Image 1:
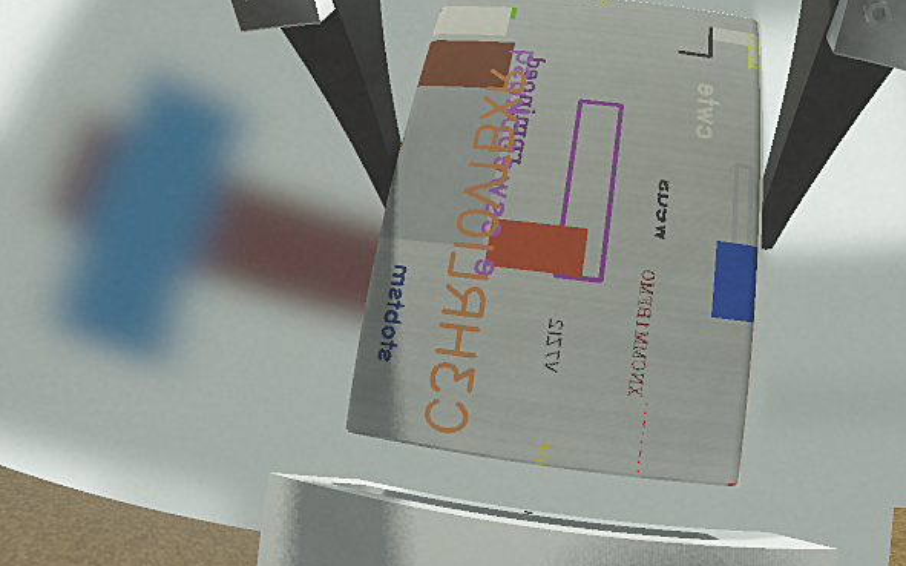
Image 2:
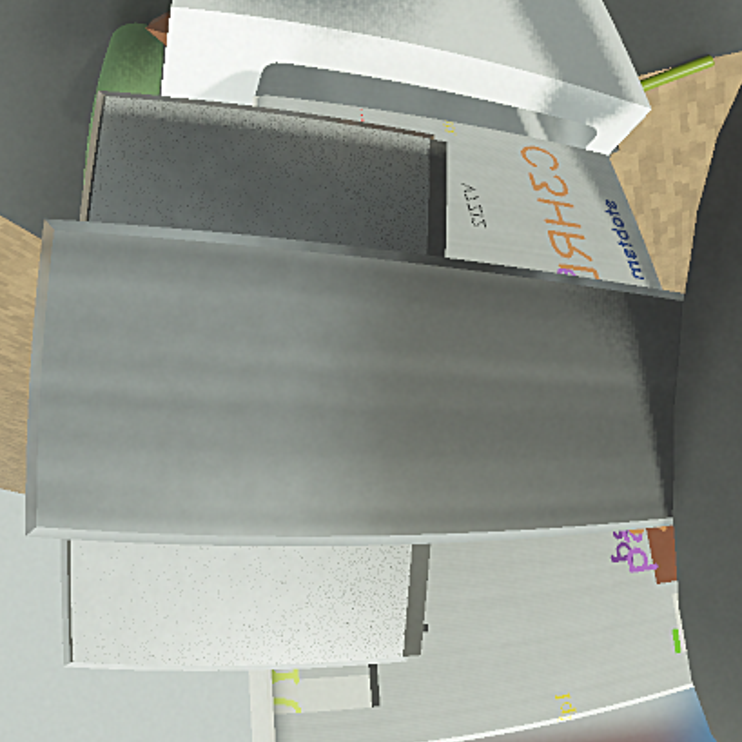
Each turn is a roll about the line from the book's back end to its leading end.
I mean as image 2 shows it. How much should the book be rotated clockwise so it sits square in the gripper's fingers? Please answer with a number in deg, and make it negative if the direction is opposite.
2

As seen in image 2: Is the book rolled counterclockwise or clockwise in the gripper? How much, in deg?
counterclockwise, 2°

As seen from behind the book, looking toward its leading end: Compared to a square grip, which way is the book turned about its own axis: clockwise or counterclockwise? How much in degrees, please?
counterclockwise, 2°
